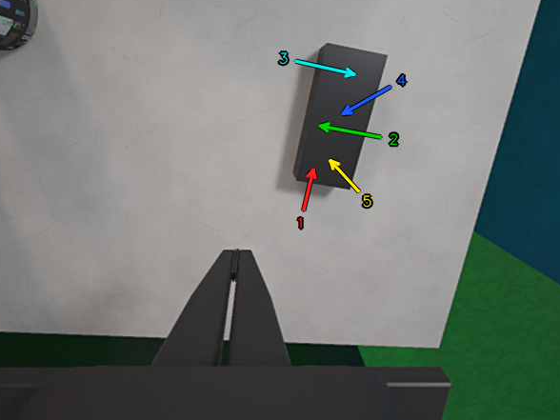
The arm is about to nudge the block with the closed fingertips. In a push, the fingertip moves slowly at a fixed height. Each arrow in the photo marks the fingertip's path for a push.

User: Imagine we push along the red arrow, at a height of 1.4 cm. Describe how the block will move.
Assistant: It slides along with almost no turn.
